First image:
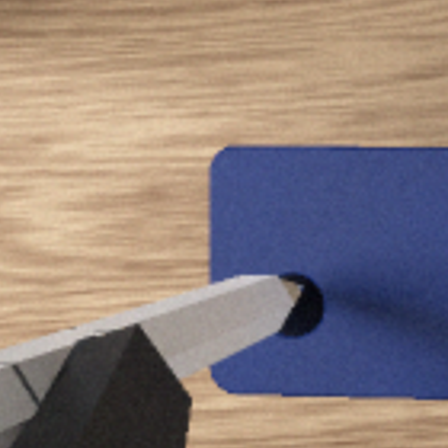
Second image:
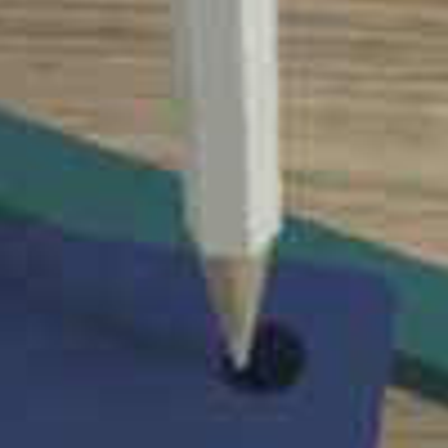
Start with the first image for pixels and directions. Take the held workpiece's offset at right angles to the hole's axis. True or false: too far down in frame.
False
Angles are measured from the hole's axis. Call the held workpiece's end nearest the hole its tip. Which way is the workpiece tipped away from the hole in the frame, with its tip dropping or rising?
rising
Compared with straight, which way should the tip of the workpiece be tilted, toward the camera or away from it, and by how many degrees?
Toward the camera, 3.5°
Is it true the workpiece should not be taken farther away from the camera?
No
